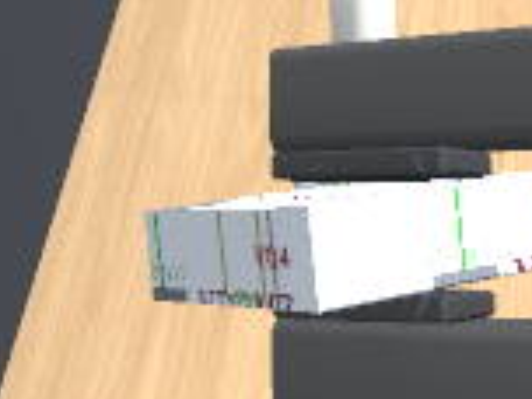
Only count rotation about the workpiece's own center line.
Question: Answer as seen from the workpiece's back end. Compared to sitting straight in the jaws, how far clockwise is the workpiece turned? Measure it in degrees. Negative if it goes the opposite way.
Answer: -7
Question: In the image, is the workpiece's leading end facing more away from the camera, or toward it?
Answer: Away
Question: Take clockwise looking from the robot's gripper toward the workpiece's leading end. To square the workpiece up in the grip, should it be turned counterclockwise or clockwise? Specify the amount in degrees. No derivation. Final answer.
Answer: 7 deg clockwise
